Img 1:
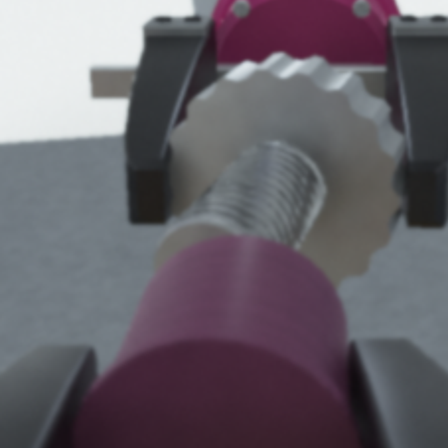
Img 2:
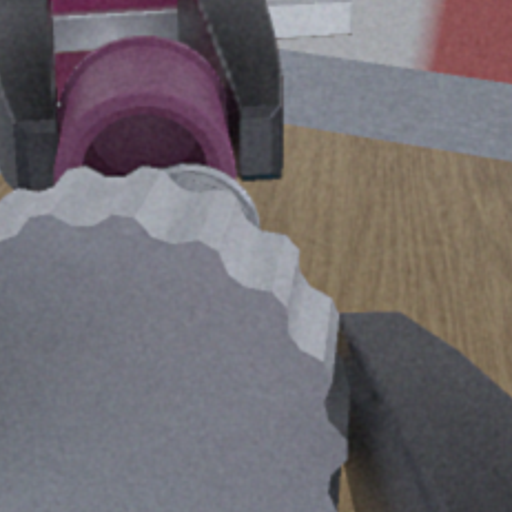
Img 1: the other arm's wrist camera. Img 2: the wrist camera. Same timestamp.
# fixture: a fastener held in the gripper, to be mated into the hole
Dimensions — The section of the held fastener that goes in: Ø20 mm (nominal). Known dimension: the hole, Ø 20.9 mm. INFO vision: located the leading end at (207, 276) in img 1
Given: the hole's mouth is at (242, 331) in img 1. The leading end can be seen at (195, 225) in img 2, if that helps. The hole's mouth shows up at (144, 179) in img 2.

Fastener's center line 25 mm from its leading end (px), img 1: (254, 217)
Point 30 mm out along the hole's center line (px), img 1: (258, 246)
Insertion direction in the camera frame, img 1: [-0.06, 0.29, -0.95]
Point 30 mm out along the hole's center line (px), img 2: (146, 260)
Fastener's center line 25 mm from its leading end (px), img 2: (160, 303)
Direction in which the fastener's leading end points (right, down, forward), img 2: [0.22, -0.27, 0.94]
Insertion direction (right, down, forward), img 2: [0.00, -0.28, 0.96]
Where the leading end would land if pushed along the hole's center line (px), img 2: (189, 179)
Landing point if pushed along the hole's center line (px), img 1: (190, 332)
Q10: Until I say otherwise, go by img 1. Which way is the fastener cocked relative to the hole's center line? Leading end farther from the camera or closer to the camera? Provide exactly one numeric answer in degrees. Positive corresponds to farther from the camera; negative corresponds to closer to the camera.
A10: +4
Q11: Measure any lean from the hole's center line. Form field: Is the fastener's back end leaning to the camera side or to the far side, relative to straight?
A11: The back end leans 4° to the camera side.
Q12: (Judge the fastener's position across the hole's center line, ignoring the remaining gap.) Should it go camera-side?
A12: Yes.
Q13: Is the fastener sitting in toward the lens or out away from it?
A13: out
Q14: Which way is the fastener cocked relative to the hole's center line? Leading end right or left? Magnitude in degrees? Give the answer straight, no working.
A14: 12° left
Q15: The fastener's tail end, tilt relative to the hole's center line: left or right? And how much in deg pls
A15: 12° right
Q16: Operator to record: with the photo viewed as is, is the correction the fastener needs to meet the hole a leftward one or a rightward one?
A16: Rightward
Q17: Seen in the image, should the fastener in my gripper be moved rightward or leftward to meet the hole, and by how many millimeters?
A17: Rightward, 6.9 mm
